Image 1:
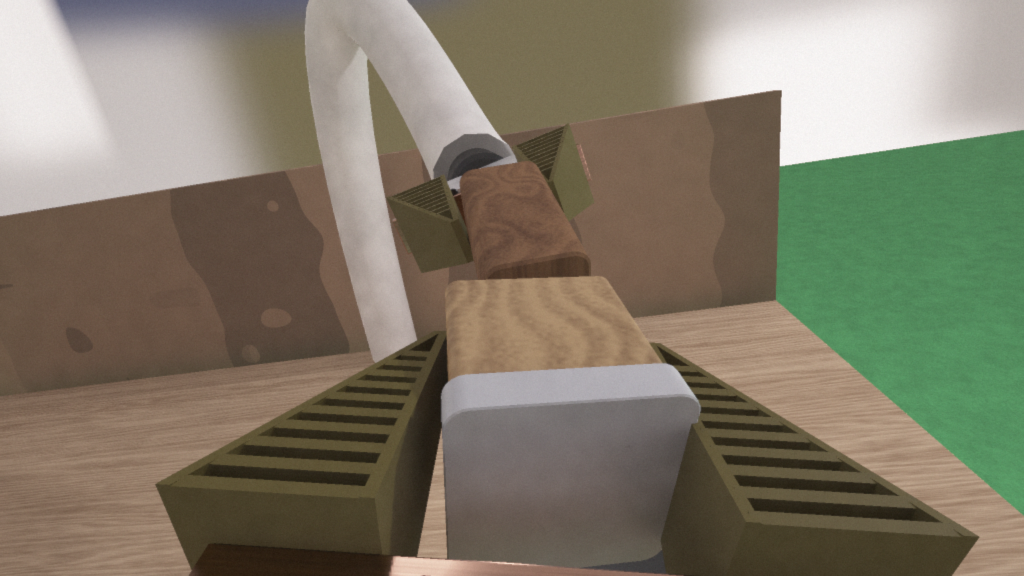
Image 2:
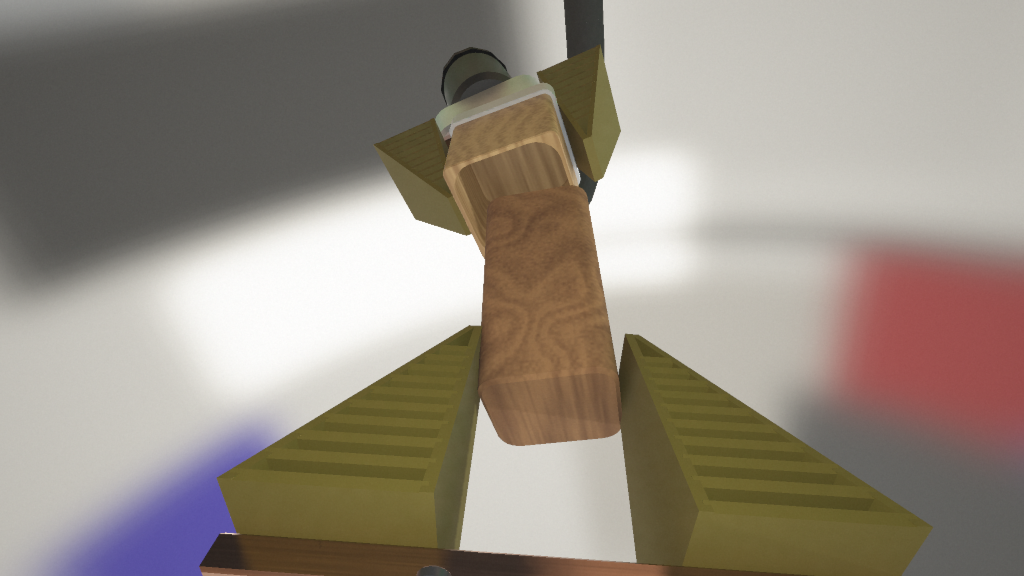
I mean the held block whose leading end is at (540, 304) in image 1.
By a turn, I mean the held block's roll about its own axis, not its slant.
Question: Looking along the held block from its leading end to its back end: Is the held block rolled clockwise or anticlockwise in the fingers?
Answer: clockwise
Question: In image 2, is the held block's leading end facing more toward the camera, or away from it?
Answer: away
